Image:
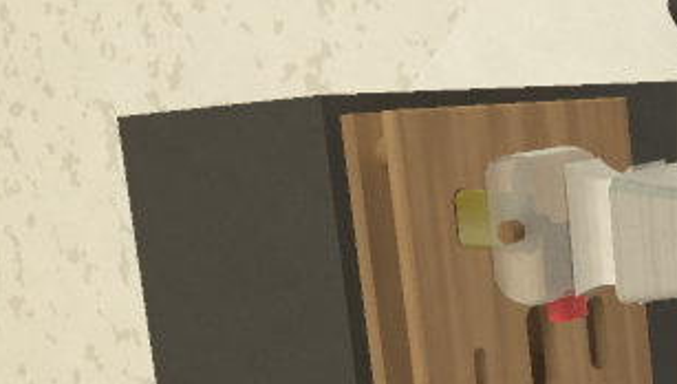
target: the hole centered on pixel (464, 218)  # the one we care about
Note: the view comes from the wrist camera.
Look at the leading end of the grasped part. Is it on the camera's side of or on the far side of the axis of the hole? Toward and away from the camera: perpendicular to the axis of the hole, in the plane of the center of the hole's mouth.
camera's side

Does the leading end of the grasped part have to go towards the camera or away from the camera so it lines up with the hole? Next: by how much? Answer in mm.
away, 12.6 mm

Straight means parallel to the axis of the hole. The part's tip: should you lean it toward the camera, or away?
toward

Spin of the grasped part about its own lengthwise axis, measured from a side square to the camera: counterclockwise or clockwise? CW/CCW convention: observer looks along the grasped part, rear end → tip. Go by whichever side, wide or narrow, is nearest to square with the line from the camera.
counterclockwise

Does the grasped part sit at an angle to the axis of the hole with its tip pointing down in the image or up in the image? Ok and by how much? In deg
up, 4°

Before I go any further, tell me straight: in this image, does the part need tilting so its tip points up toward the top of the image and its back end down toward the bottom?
No

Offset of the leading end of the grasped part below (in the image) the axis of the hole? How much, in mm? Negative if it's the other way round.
0.1
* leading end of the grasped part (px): (464, 218)
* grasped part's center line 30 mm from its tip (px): (657, 231)
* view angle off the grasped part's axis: 43°
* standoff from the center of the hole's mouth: 13.0 mm
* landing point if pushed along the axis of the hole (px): (390, 220)
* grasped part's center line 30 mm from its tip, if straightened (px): (662, 213)
